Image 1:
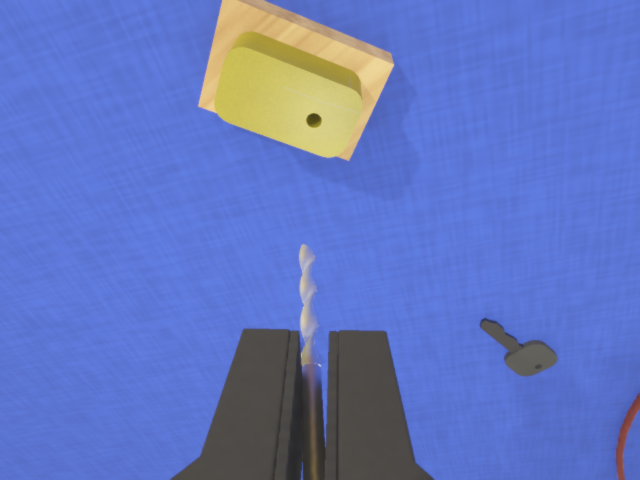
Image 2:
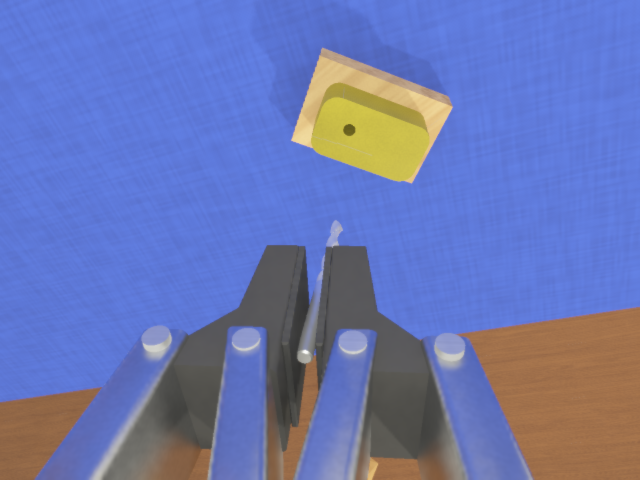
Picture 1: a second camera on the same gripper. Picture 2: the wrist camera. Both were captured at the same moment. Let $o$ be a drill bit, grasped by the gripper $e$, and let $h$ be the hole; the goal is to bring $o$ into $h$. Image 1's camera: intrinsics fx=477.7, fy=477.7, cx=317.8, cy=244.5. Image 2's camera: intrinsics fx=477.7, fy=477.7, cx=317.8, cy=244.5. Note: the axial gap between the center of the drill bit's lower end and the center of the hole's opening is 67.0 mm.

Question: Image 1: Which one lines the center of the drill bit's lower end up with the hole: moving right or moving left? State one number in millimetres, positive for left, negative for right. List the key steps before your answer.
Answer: Leading end at (306, 249), hole at (313, 120)
Gap along the axis ≈ 67.0 mm
Pushed straight in, it lands at (318, 119)
Its miss has a component of 4.7 px right
Scale that way ≈ 3.1 px/mm
Offset = 4.7 / 3.1 = 1.5 mm
=> 1.5
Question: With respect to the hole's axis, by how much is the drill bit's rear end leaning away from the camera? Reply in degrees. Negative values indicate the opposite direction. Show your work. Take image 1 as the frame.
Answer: If it were straight, the drill bit would be seen about 39° from end-on
It's seen about 43° from end-on
Its rear end leans 43 - 39 = 4° away from the camera, so its leading end points toward the camera
=> 4
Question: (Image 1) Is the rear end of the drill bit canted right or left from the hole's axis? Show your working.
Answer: Leading end at (306, 249)
30 mm back along its center line: (311, 372)
If it were straight, that would be at (296, 364)
The difference has a component of 15.9 px right
At about 6.08 px/mm, that's 15.9 / 6.08 = 2.6 mm
Its rear end leans asin(2.6 / 30) = 5° that way, so its leading end points left
=> Right
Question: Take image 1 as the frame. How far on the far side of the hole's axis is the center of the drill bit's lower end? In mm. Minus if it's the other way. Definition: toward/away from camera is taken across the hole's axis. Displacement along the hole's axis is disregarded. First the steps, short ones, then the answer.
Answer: Image 1: leading end at (306, 249), hole at (313, 120)
Image 2: leading end at (337, 224), hole at (349, 130)
Let g be the gap along the axis, d the offset away from image 1's camera, and s the offset to the right in image 1
s ≈ 1.5 mm
In image 1 it looks 26.4 mm out along the axis: 0.4 g + 0.92 d - 0.01 s = 26.4
In image 2 it looks 26.2 mm out along the axis: 0.39 g - 0.92 d - 0.05 s = 26.2
Solving: g = 66.7 mm, d = -0.3 mm
=> -0.3
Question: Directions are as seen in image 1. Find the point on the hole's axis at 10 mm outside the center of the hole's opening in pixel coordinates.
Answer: (312, 134)
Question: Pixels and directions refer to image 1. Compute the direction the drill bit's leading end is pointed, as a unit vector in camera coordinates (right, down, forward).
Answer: [-0.04, -0.68, 0.73]
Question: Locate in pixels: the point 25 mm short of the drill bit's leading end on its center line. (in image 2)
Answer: (325, 275)
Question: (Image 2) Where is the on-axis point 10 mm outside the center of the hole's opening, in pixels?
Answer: (348, 140)
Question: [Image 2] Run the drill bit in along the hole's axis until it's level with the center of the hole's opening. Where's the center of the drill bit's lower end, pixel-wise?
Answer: (345, 131)
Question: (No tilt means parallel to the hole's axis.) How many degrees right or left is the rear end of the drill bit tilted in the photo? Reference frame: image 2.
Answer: 5° left.
